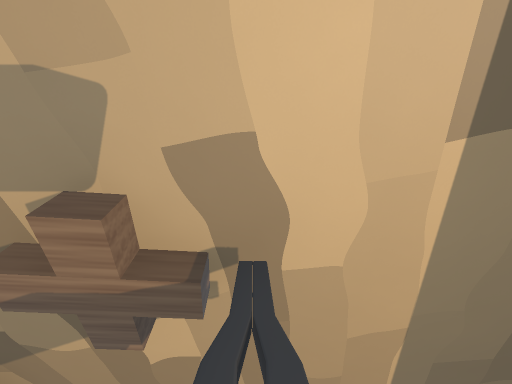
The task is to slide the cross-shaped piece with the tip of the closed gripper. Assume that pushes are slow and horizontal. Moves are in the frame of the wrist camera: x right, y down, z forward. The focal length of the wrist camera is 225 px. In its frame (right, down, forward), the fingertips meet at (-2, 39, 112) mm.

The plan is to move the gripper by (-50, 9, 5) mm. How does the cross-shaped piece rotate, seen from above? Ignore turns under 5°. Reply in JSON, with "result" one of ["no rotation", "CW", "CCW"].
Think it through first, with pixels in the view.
The push goes from (252, 270) to (155, 284).
In the view, it goes mostly left.
The center of mass is at (108, 280). Projected to the push's height, it's at (102, 290).
The push's line passes through the center of mass.
Pushing left, through the center of mass, slides it with almost no turn.
Answer: {"result": "no rotation"}

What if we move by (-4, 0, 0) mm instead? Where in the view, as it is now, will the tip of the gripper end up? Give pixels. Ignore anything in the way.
(244, 270)

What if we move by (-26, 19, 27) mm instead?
(211, 285)

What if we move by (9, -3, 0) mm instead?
(269, 264)

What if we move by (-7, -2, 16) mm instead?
(241, 256)

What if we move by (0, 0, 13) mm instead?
(253, 262)
